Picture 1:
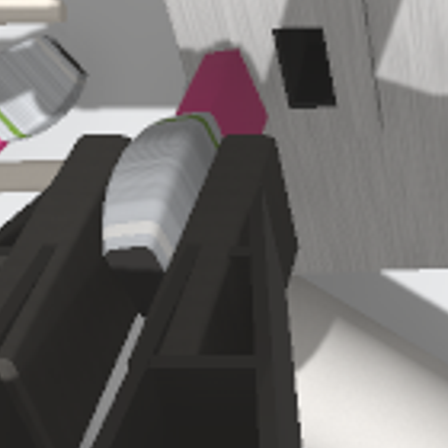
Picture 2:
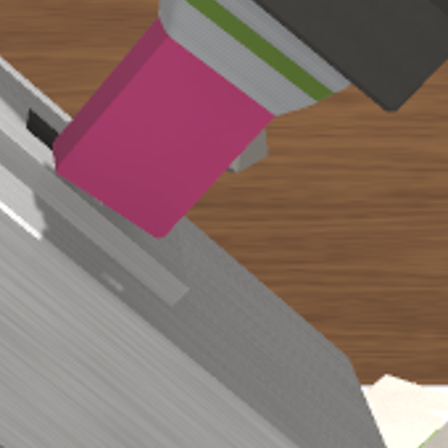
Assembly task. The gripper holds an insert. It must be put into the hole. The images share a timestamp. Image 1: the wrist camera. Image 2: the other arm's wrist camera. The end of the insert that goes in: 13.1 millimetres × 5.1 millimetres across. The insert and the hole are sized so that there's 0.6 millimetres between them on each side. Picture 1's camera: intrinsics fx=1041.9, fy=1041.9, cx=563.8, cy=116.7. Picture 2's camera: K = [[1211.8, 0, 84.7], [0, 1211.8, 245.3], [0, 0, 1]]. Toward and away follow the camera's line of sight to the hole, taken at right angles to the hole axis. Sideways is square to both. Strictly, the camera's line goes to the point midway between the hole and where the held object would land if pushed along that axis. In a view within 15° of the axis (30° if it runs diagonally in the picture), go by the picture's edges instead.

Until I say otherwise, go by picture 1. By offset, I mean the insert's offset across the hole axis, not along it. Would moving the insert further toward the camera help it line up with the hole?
Yes
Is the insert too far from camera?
Yes
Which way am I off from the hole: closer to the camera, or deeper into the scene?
Deeper into the scene.
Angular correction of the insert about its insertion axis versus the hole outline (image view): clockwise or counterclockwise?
clockwise
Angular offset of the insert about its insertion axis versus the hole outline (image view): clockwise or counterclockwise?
counterclockwise
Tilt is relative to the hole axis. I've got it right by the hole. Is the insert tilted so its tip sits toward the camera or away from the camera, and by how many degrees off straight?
Tip away from the camera, 2.1°
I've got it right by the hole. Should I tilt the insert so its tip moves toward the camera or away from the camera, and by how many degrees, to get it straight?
Tip toward the camera, 2.1°
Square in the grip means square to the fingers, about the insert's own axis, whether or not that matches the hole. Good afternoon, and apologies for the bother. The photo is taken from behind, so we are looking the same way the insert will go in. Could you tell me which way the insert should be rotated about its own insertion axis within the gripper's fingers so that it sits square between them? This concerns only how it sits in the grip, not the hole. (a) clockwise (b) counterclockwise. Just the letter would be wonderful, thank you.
a
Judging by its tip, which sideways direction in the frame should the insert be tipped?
Left
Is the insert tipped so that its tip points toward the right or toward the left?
Its tip points toward the right.
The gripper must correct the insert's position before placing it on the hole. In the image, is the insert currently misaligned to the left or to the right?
To the left
